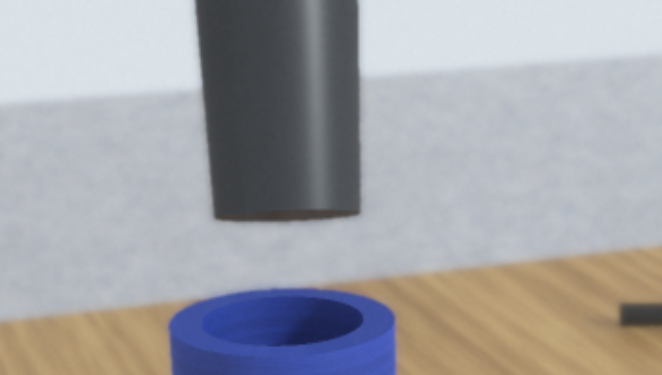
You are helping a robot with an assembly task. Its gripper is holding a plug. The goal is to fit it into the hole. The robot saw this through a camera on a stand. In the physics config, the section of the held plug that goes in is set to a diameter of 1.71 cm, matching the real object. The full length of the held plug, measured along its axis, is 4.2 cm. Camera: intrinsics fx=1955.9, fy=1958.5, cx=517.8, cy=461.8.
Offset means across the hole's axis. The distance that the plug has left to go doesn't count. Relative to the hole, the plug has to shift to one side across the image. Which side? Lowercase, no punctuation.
left
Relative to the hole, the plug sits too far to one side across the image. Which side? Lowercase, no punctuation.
right
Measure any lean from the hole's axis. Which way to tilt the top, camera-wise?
Toward the camera.
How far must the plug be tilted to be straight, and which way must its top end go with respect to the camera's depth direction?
19.4 degrees, top end toward the camera
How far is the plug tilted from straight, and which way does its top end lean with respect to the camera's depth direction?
19.4 degrees, top end away from the camera
